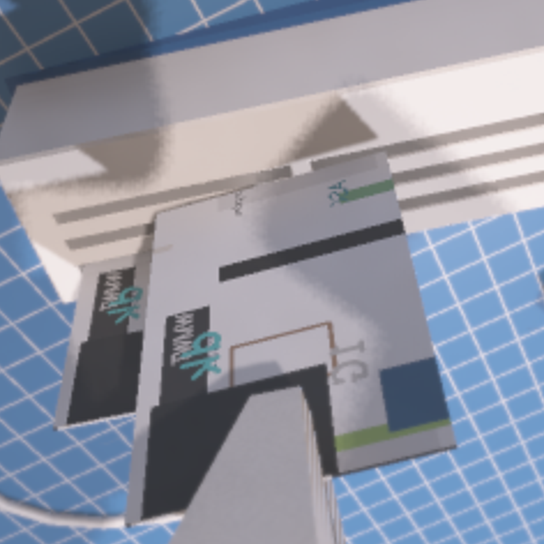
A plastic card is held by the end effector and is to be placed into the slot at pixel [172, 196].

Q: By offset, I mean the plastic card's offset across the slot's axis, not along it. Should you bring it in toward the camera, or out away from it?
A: Out away from it
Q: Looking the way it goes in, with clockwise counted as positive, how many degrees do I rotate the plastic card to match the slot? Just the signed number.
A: +4
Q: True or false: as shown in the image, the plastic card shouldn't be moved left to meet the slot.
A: False
